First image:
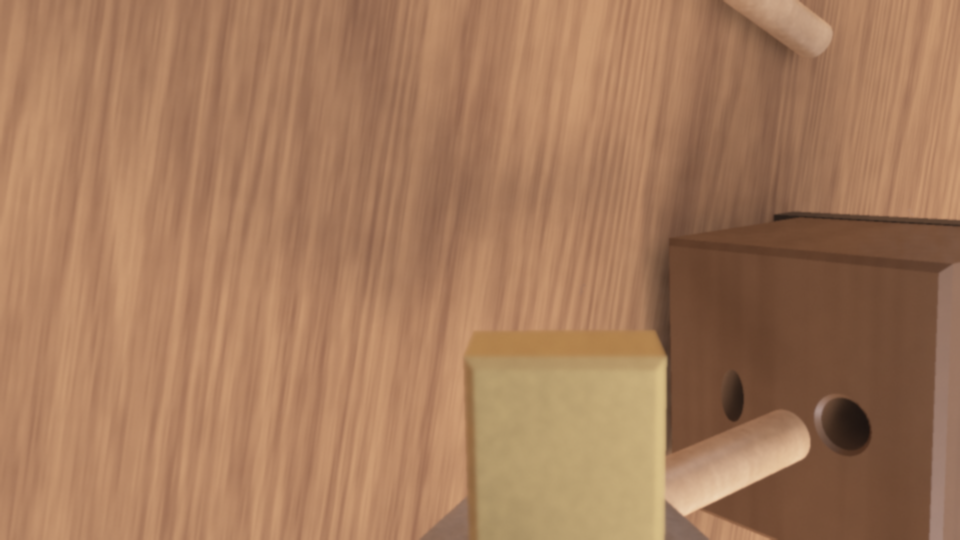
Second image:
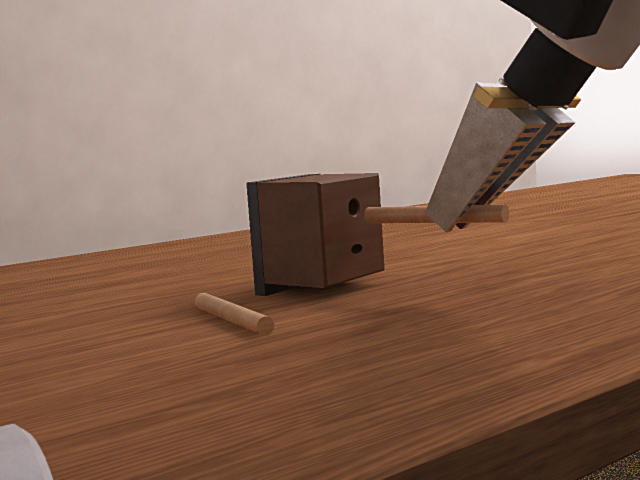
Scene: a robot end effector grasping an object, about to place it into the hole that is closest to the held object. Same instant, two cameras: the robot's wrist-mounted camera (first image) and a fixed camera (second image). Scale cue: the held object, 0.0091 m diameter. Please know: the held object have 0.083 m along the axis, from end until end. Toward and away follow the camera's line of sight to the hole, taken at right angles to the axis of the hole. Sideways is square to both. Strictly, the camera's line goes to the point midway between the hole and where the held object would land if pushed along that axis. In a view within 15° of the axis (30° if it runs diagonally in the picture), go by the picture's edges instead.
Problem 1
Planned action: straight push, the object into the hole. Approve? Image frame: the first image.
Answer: No. Swing the object's rear end 2.5 degrees toward the top of the picture, pivoting on its tip. Move the object 0.0016 m toward the bottom of the picture and 0.0043 m toward the viewer. Then slide it straight in.
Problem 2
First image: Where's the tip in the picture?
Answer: [786, 435]
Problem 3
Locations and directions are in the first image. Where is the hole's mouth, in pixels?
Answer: [842, 425]
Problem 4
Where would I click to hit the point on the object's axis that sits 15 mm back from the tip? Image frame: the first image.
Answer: [730, 460]
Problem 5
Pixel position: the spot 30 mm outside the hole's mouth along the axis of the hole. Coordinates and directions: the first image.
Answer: [728, 468]
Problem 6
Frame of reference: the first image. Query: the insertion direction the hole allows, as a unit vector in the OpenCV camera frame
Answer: [0.82, -0.13, 0.55]
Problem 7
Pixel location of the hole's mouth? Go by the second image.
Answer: [354, 207]
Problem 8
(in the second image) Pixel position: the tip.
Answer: [368, 215]
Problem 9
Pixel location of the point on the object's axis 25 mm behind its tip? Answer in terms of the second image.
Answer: [407, 214]
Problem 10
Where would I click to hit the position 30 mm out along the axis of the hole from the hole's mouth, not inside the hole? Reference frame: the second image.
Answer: [398, 207]
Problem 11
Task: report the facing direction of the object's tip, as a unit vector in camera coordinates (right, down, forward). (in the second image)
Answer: [-0.80, -0.01, 0.60]
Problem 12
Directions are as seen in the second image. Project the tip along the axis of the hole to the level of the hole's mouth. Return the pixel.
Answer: [355, 215]
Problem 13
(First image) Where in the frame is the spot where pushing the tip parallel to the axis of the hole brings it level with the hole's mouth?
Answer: [819, 423]
